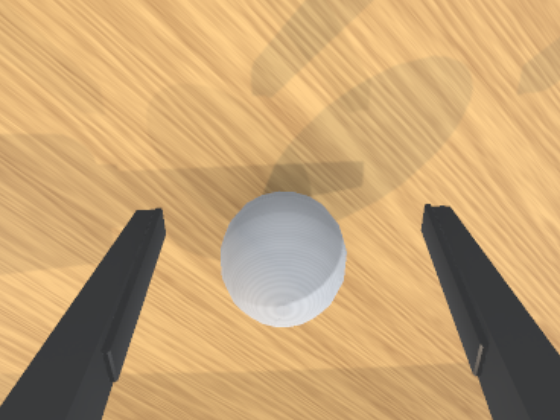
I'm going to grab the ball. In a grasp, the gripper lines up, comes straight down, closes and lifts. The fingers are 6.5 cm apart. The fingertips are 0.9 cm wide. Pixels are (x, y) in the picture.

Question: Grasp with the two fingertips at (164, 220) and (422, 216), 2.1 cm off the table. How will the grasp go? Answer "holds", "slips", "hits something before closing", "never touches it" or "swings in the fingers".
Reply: slips
